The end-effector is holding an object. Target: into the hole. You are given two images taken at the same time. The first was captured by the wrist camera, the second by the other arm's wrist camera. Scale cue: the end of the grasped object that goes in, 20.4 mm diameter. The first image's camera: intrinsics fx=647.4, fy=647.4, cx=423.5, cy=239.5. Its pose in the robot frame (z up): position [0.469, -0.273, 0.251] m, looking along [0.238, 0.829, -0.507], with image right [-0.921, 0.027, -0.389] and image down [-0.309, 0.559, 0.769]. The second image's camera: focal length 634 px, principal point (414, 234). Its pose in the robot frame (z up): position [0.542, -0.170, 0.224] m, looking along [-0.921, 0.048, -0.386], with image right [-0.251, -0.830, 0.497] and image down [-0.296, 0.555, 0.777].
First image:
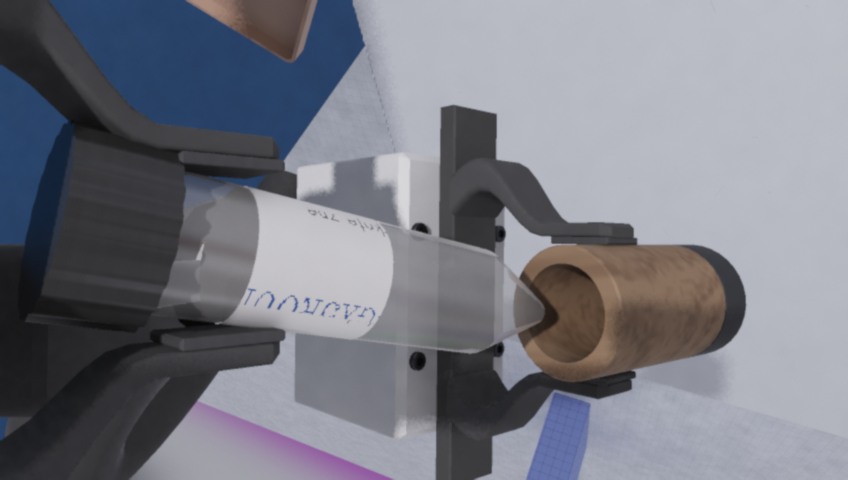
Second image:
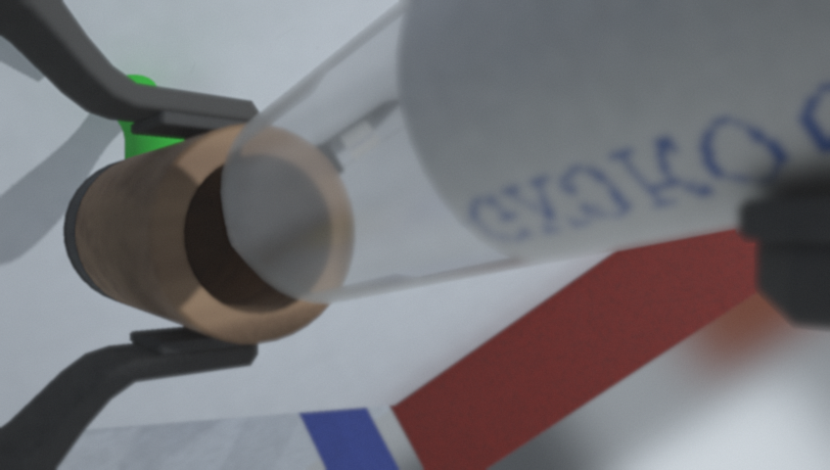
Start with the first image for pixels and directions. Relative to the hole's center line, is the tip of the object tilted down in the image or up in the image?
down
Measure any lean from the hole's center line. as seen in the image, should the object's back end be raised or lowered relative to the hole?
it should be lowered.
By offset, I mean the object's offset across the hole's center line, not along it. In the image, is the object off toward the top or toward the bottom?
Top
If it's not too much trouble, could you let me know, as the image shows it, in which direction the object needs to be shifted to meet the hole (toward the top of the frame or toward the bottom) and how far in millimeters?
Toward the bottom of the frame, 0.7 mm
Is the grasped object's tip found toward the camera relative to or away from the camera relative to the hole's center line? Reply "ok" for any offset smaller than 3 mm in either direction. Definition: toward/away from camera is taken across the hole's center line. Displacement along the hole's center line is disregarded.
away
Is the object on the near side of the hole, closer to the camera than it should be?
No
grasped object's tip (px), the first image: (535, 312)
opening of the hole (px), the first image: (562, 312)
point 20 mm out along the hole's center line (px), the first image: (496, 319)
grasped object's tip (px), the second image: (248, 233)
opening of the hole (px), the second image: (263, 234)
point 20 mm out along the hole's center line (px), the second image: (345, 235)
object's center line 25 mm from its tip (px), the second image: (357, 184)
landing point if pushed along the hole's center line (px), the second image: (234, 233)
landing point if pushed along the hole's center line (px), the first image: (548, 310)
